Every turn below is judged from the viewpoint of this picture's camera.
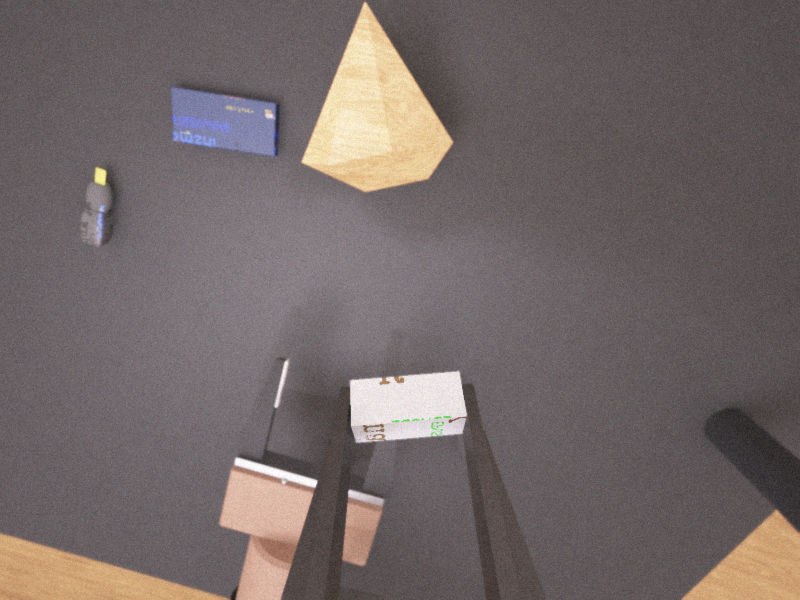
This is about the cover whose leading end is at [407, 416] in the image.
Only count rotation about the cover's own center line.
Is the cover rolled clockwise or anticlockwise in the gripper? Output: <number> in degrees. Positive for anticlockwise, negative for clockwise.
3.6
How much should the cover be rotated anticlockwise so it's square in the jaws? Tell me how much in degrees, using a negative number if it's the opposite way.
-3.6
